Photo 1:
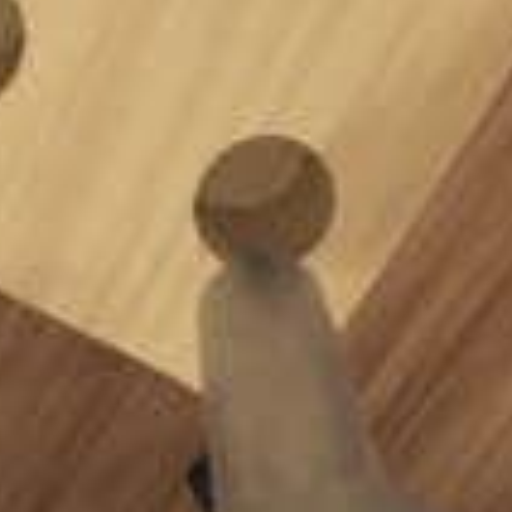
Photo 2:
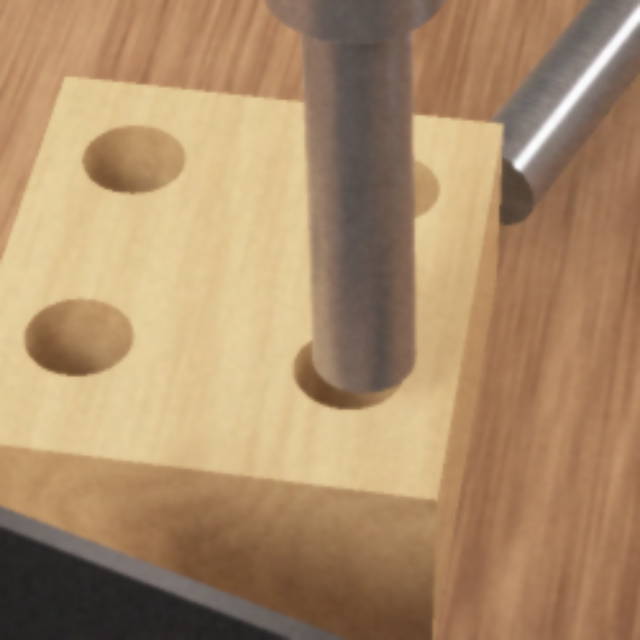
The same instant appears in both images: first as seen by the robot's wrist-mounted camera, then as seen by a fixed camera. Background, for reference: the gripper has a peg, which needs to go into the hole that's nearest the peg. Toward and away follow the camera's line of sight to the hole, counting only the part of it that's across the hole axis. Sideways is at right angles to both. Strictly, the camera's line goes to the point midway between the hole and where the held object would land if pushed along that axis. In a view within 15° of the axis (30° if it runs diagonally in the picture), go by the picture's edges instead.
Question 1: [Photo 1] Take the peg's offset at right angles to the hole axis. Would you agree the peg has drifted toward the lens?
No
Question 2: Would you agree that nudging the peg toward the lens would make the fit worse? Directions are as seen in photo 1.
No
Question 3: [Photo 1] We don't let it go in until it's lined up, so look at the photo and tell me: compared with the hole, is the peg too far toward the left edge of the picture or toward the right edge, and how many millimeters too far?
Toward the left edge, 3.6 mm
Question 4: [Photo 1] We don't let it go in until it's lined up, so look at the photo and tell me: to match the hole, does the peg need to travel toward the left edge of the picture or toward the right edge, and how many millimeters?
Toward the right edge, 3.6 mm
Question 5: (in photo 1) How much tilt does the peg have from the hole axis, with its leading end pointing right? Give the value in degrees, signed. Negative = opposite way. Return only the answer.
2
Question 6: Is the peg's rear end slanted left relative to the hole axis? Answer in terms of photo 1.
yes
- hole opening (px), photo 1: (264, 206)
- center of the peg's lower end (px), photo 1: (261, 316)
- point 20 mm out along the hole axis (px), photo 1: (289, 271)
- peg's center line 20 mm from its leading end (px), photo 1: (279, 399)
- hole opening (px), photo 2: (348, 369)
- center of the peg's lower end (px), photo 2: (364, 355)
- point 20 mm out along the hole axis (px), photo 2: (350, 248)
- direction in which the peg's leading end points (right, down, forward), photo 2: [0.04, 0.84, 0.55]
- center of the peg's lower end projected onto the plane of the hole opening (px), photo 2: (363, 414)
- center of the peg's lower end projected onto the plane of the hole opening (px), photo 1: (251, 282)
